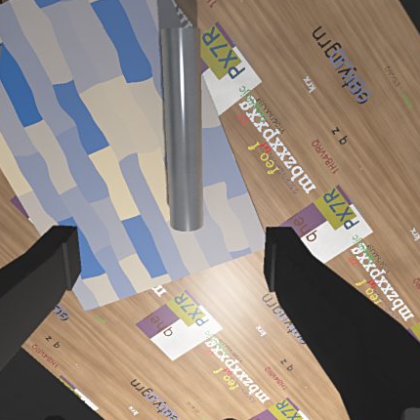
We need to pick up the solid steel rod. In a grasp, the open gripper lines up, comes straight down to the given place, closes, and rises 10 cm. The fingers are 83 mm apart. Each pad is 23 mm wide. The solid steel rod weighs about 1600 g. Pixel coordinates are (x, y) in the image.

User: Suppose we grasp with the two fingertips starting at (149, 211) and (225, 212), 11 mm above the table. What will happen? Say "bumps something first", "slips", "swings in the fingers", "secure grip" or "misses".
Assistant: swings in the fingers
